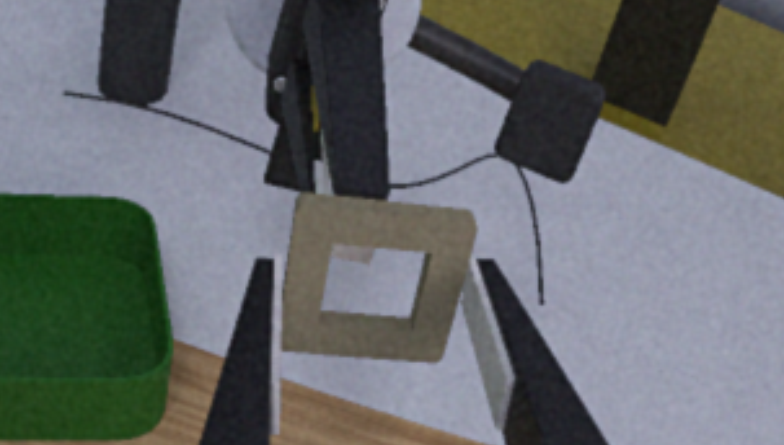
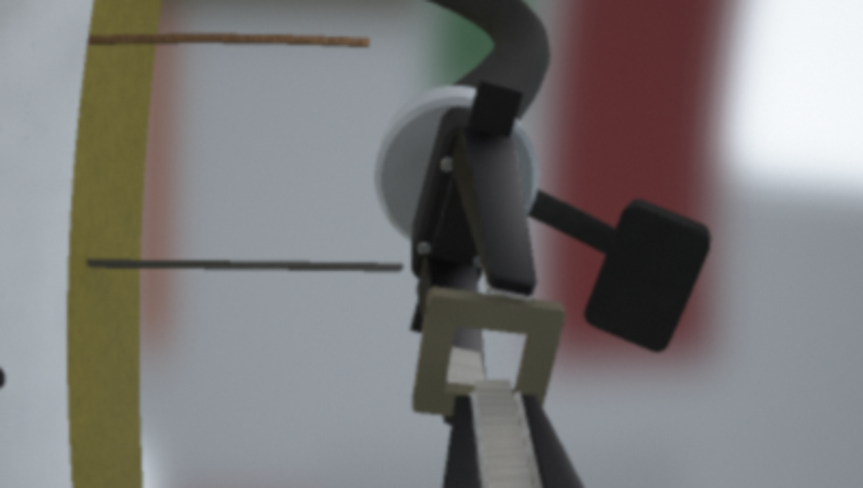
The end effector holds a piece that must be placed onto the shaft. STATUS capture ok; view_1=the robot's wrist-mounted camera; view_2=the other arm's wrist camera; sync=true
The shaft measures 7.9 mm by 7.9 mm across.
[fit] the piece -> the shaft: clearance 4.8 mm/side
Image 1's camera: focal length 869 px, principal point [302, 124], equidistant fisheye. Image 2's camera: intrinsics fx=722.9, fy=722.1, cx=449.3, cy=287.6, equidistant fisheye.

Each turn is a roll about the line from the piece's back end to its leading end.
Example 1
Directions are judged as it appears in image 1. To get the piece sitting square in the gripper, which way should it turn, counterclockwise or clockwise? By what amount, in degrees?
Counterclockwise, 6°
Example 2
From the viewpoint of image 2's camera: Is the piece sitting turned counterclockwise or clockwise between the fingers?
Counterclockwise
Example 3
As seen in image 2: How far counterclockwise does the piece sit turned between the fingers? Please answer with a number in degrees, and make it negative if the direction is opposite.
6
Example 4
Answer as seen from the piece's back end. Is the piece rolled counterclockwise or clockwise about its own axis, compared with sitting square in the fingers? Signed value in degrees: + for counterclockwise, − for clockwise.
-6
